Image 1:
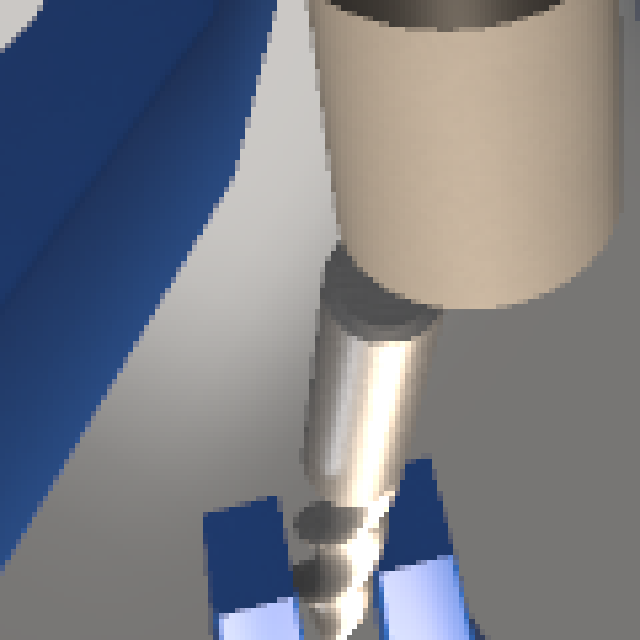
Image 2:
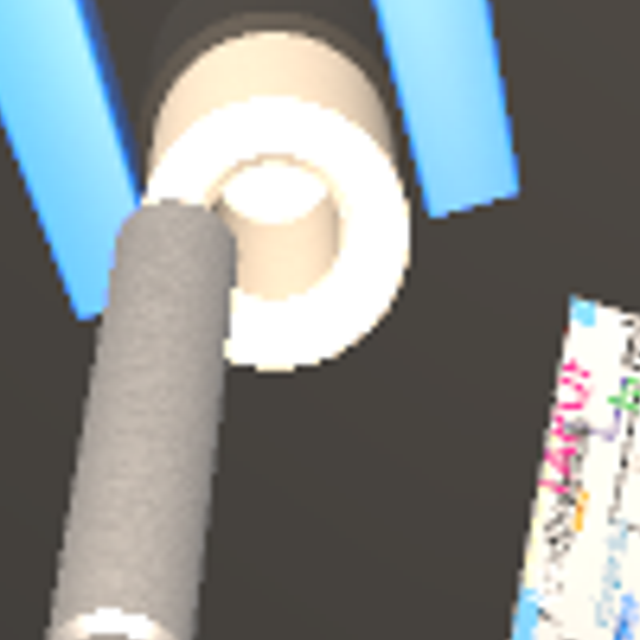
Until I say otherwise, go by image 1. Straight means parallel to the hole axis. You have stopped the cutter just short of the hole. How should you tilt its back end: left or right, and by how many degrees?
Right, 7°
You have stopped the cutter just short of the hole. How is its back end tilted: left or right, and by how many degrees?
Left, 7°
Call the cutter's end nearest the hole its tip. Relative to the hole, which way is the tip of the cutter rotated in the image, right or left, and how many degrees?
Right, 7 degrees
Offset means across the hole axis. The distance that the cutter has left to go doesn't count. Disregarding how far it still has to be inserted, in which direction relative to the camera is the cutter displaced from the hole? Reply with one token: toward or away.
toward
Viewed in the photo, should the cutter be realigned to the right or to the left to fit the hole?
Right
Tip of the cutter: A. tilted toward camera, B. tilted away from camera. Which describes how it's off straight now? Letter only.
A
